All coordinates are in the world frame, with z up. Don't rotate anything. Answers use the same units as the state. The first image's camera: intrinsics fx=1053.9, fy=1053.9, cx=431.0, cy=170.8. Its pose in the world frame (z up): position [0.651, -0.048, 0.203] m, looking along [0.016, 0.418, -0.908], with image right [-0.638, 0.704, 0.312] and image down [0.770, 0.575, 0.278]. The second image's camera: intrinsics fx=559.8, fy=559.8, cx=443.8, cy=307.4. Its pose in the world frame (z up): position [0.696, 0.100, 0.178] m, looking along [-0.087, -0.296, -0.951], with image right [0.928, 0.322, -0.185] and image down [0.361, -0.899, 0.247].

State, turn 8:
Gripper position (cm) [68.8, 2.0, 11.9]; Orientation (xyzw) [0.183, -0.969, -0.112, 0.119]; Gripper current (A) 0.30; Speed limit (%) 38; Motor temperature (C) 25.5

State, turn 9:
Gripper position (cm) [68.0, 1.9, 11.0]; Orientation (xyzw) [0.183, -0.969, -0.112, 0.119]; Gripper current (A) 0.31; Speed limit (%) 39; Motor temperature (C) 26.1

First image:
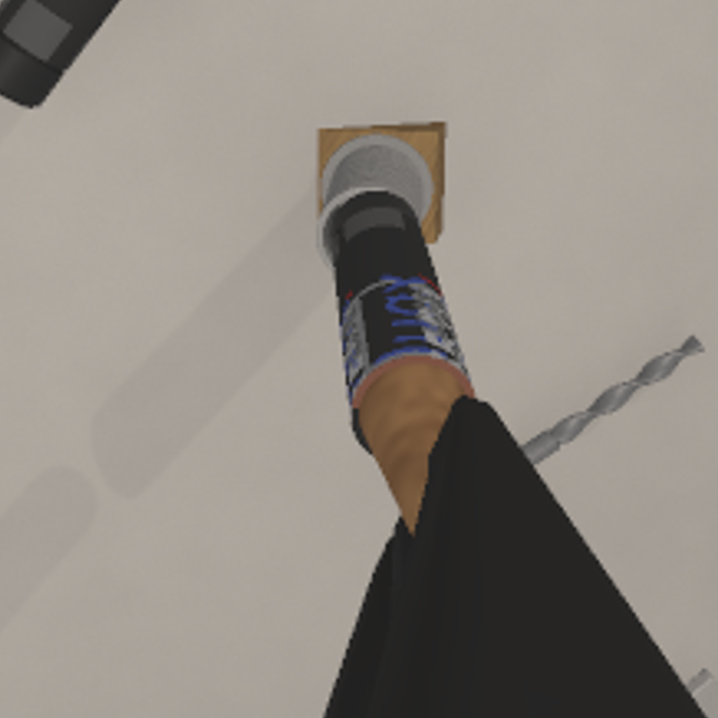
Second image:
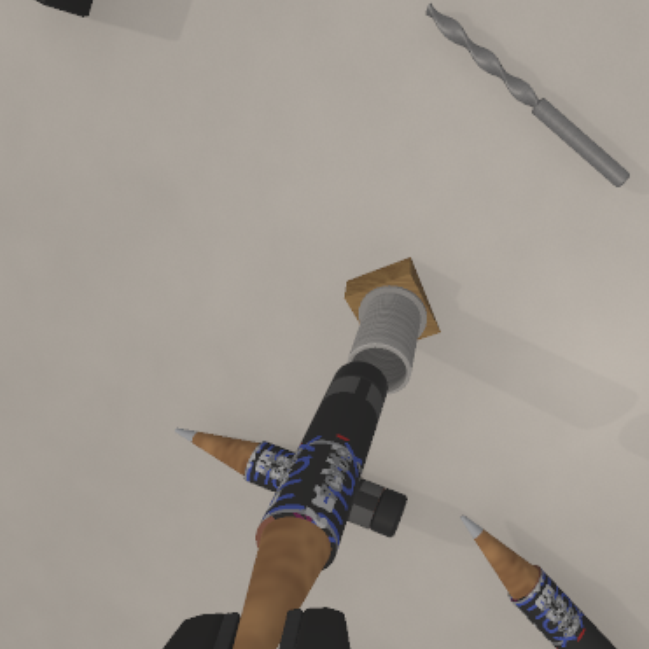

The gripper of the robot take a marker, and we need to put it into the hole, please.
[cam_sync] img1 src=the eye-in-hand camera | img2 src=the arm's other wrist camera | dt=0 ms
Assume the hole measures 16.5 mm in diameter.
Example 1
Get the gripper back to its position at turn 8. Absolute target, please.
[68.8, 2.0, 11.9]
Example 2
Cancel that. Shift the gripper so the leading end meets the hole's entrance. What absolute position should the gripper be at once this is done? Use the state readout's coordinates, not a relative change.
[68.2, 2.2, 10.4]
